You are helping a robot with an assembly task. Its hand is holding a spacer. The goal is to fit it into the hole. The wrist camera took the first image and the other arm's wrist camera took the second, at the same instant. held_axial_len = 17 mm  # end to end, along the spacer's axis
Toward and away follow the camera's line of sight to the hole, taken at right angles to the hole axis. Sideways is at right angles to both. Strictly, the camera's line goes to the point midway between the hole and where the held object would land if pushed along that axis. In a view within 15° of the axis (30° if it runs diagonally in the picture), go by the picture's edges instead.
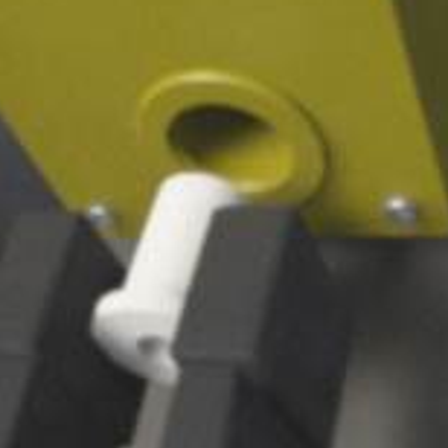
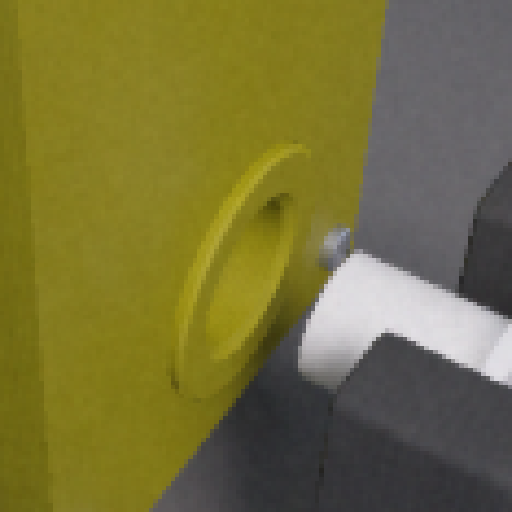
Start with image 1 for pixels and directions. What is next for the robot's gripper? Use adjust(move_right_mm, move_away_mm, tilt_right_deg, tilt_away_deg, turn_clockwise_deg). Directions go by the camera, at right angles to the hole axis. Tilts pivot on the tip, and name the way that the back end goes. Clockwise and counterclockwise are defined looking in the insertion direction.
adjust(0.0, 0.0, 0, 0, 0)
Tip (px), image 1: [208, 207]
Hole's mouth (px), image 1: [229, 150]
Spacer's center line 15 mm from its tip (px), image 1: [168, 331]
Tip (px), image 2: [332, 315]
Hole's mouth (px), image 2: [251, 278]
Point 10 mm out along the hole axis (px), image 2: [353, 325]
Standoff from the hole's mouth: 8 mm
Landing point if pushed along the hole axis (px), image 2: [251, 277]
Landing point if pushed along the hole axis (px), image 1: [229, 149]
